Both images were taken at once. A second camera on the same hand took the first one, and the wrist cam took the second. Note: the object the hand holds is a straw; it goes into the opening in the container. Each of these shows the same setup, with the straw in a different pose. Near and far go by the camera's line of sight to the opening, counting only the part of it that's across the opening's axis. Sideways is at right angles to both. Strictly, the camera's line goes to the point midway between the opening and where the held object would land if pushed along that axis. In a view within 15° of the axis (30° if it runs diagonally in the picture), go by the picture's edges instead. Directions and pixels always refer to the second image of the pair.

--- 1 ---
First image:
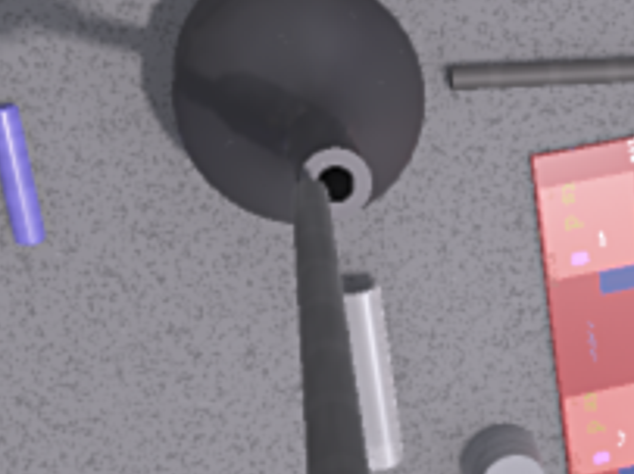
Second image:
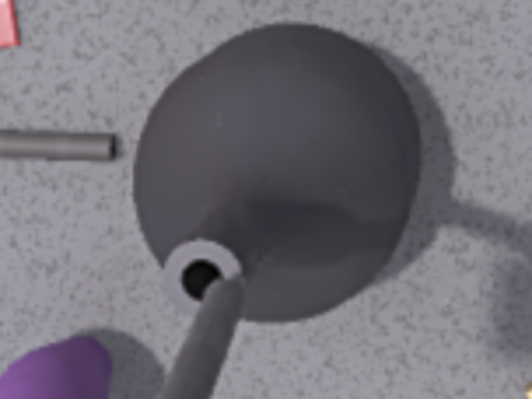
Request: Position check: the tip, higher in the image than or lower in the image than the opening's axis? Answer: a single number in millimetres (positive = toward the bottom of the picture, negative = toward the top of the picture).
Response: 0

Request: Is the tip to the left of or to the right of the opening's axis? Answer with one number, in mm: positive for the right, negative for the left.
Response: 5

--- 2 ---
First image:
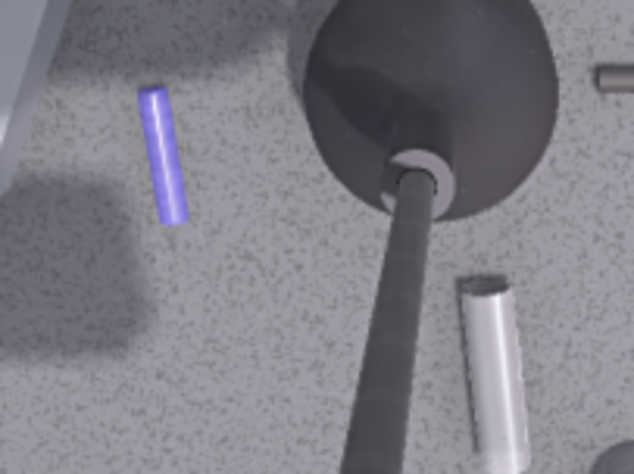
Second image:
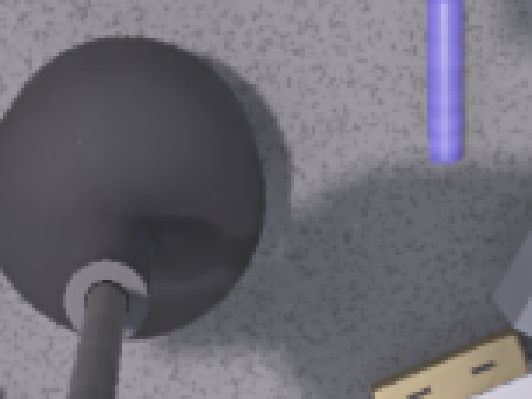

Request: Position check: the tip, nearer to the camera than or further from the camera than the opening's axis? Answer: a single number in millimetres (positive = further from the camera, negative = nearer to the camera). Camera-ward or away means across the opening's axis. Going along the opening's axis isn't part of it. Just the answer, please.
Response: 0

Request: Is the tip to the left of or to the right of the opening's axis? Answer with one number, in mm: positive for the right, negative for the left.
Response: 0

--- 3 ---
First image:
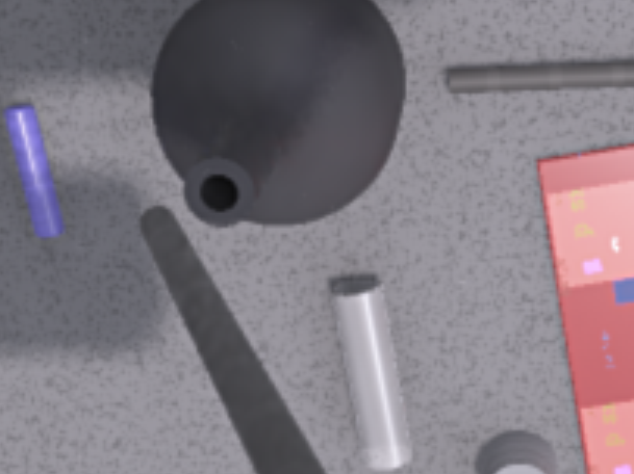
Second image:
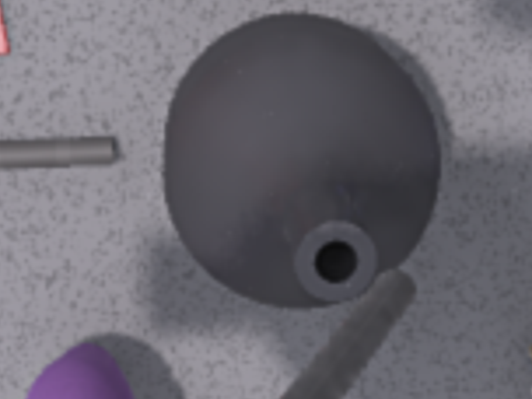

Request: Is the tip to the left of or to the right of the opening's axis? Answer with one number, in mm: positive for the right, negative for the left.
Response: 6

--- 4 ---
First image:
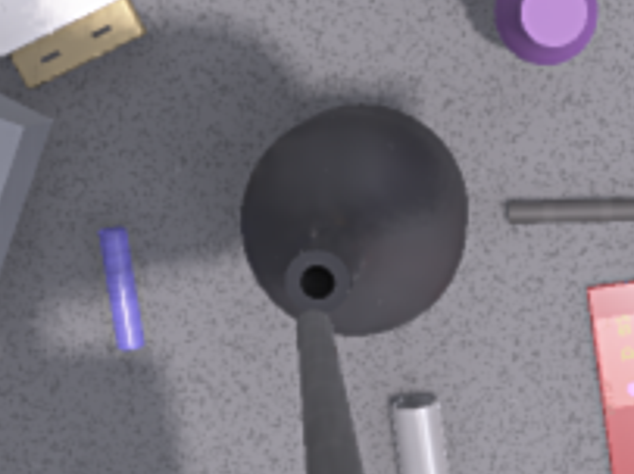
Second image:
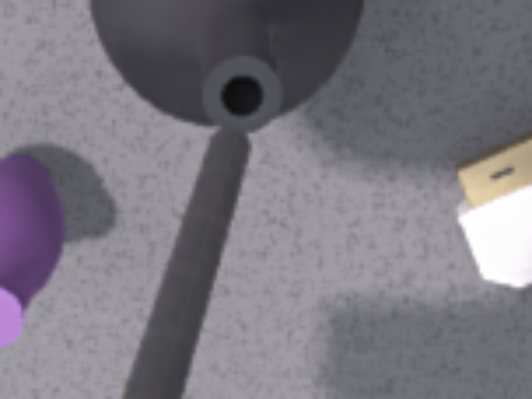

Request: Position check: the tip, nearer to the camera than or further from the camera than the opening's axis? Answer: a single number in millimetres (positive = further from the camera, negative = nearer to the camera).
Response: -2

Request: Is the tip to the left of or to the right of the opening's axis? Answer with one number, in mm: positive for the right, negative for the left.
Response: -3
